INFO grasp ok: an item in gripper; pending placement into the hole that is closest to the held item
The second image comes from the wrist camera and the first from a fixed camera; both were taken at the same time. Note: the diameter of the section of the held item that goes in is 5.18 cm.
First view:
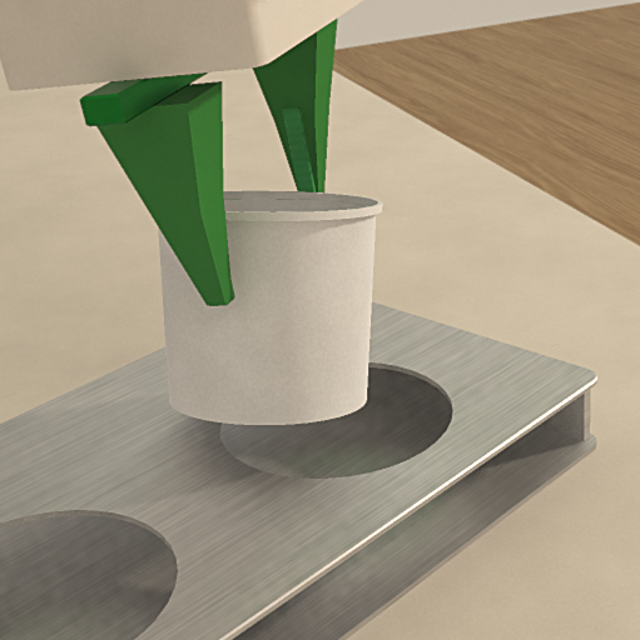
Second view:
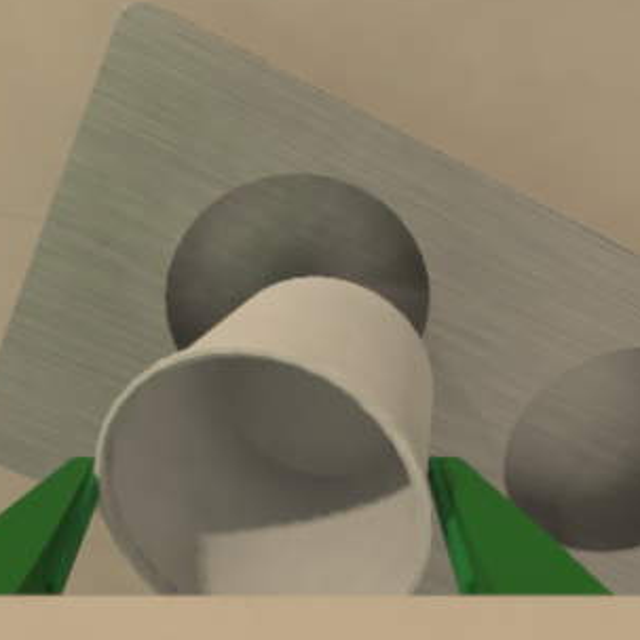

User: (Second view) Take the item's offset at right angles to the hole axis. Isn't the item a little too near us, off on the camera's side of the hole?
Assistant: No
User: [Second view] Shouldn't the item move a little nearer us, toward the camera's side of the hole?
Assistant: Yes
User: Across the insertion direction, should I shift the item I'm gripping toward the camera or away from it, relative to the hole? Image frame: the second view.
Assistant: I should shift it toward the camera.
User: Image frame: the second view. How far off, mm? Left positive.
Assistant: -4.4 mm
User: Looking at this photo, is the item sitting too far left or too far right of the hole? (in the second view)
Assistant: It's sitting too far right.
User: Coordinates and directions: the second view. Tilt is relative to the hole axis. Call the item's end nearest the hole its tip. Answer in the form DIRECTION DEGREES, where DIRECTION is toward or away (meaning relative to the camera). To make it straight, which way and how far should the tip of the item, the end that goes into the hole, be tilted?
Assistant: toward 2
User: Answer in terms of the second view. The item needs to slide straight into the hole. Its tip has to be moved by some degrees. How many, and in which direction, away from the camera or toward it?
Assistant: 2 degrees, toward the camera.
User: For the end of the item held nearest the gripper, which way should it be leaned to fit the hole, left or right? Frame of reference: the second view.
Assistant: right
